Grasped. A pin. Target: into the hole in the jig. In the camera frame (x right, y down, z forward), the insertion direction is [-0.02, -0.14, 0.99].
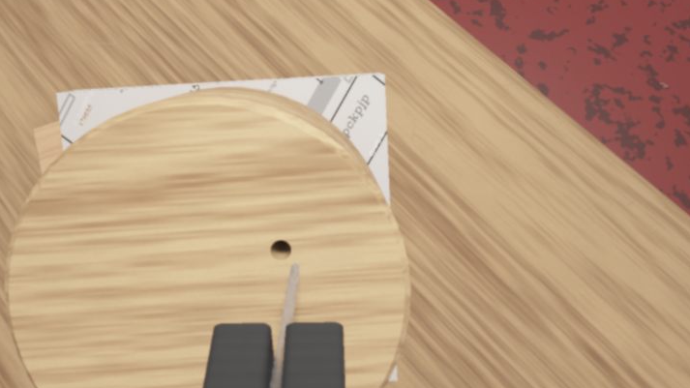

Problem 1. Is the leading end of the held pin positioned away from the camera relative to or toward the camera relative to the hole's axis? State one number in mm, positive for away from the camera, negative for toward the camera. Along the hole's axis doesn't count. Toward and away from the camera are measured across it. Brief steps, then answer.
Tip at [295, 263], hole at [280, 250]
Gap along the axis ≈ 1.3 mm
Pushed straight in, it lands at [296, 261]
Its miss has a component of 9.6 px away from the camera
Scale that way ≈ 4.37 px/mm
Offset = 9.6 / 4.37 = 2.2 mm
Final answer: 2.2
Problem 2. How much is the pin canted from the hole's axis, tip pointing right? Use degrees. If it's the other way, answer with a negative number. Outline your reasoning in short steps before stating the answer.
Tip at [295, 263]
30 mm back along its center line: [286, 322]
If it were straight, that would be at [290, 321]
The difference has a component of 3.9 px left
At about 5.84 px/mm, that's 3.9 / 5.84 = 0.7 mm
Its tail end leans asin(0.7 / 30) = 1° that way, so its tip points right
Final answer: 1
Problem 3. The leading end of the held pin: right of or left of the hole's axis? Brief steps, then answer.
Tip at [295, 263], hole at [280, 250]
Gap along the axis ≈ 1.3 mm
Pushed straight in, it lands at [296, 261]
Its miss has a component of 16.4 px right
Scale that way ≈ 4.53 px/mm
Offset = 16.4 / 4.53 = 3.6 mm
Final answer: right
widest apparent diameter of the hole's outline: 21 px
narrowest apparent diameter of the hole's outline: 20 px
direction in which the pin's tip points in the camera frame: [0.01, -0.14, 0.99]
